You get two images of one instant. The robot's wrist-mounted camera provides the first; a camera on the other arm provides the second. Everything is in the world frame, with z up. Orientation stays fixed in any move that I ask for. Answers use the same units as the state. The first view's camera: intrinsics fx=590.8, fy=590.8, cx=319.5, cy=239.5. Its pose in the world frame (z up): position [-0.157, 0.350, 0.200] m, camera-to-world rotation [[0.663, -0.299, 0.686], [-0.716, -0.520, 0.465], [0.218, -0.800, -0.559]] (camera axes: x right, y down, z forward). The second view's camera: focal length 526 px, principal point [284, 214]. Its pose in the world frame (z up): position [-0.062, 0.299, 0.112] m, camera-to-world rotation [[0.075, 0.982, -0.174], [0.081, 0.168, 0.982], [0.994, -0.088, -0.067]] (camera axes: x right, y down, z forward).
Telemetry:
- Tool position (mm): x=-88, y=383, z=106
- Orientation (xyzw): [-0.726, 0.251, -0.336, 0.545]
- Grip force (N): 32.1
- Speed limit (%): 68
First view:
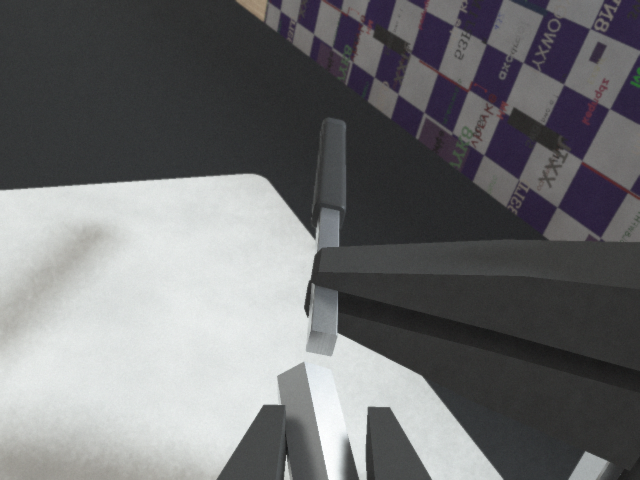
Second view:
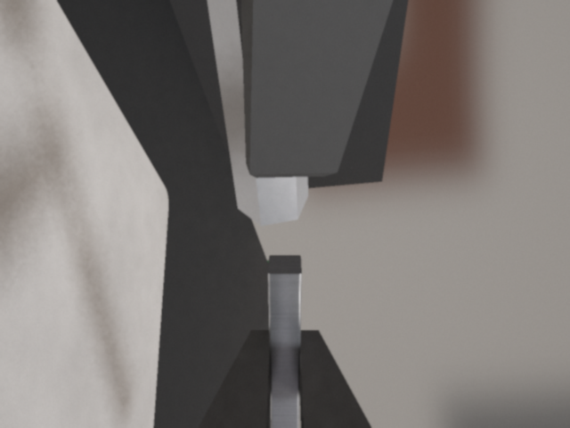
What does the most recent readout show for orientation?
[-0.726, 0.251, -0.336, 0.545]
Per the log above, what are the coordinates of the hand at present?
x=-88, y=383, z=106
